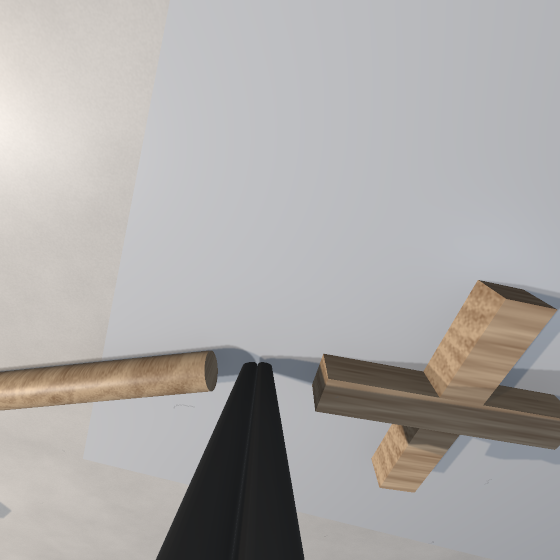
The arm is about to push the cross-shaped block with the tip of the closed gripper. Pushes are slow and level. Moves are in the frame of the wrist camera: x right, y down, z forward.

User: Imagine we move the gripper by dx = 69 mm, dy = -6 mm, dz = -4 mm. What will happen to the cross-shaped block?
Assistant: It slides, and turns clockwise by about 20° (seen from above).

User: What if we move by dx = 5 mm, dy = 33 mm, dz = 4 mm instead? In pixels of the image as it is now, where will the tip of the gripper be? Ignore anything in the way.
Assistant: (268, 435)
